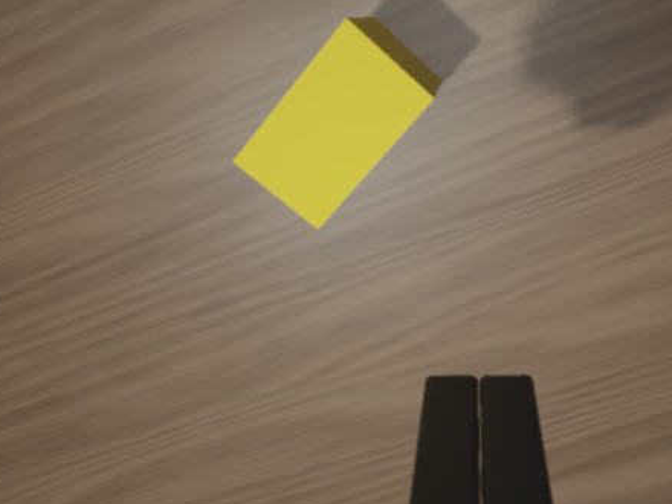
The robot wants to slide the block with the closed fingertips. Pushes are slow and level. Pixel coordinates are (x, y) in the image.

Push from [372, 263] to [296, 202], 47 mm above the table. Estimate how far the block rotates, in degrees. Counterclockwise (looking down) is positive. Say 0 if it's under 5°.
-26
